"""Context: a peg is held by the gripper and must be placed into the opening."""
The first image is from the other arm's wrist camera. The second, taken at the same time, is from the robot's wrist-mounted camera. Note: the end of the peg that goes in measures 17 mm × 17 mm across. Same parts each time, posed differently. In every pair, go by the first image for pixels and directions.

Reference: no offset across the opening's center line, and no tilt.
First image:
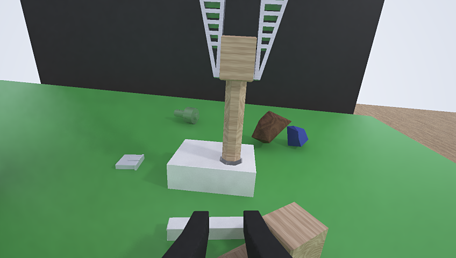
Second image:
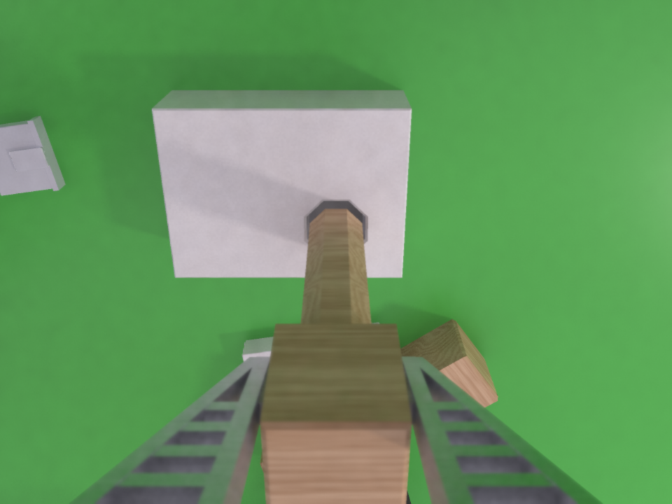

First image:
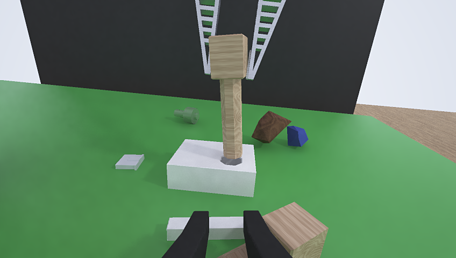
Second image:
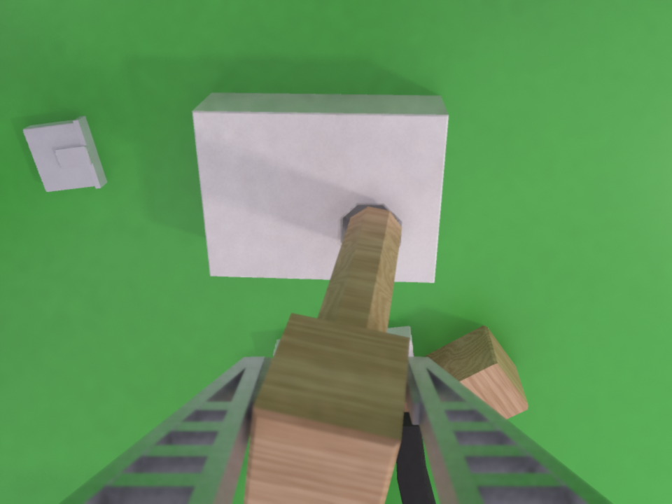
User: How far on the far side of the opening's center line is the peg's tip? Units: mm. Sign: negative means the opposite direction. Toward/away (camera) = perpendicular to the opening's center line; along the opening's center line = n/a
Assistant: 2.3
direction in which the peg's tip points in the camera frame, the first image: [0.04, 0.94, 0.33]
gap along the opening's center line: 4.2 mm

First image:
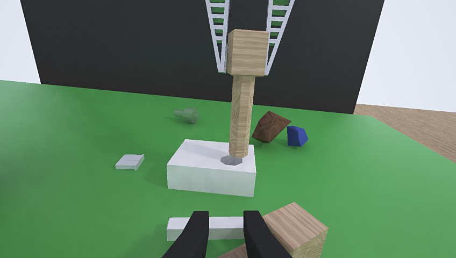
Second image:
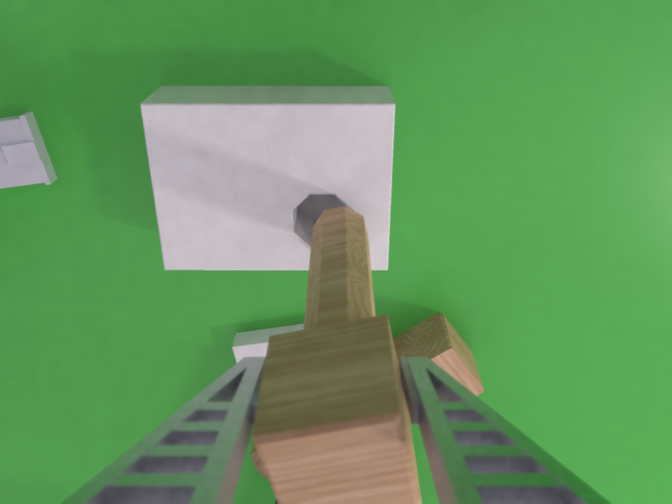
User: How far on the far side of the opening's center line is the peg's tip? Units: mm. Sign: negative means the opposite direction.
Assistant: 0.0
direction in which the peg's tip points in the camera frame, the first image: [-0.05, 0.94, 0.34]
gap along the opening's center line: 7.2 mm

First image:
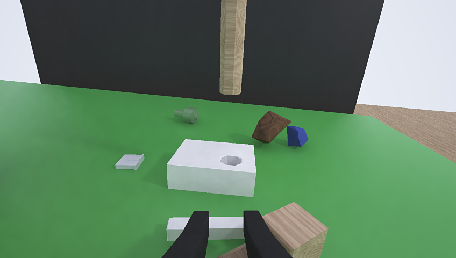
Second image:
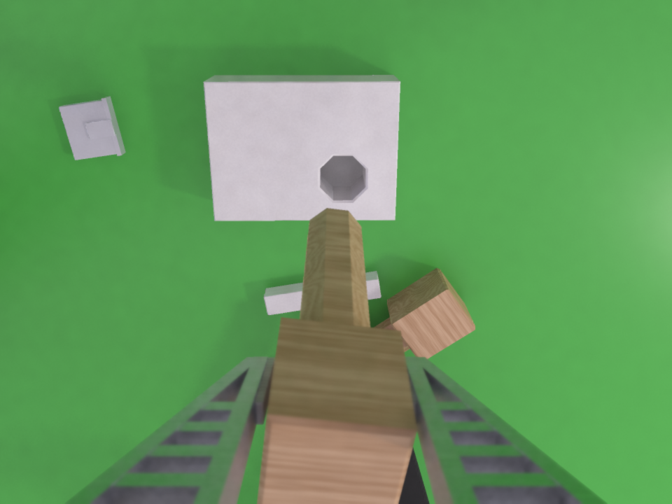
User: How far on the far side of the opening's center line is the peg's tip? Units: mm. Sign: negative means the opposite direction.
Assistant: -1.1
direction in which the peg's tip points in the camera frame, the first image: [-0.03, 0.91, 0.42]
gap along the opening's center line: 64.0 mm
